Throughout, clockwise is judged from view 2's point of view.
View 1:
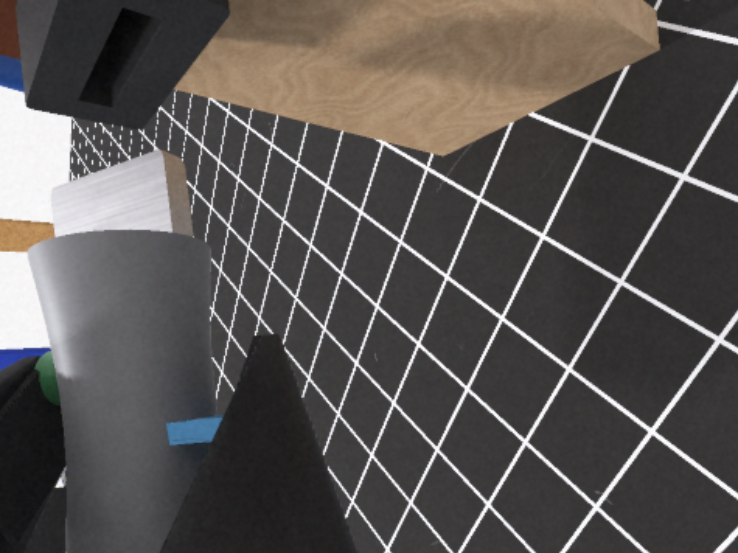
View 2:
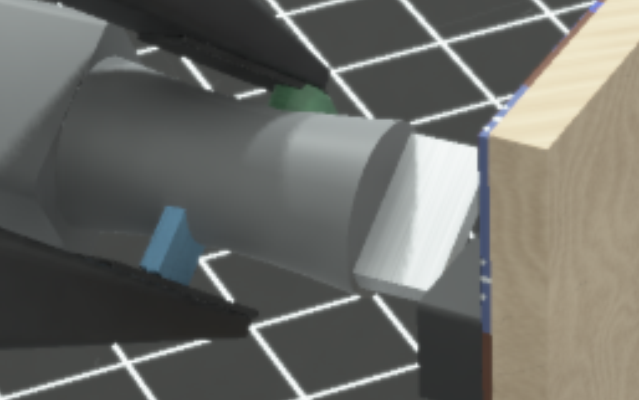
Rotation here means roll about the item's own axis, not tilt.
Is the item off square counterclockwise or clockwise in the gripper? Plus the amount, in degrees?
clockwise, 19°
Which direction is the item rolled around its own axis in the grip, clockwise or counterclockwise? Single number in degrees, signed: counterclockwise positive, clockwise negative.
-19
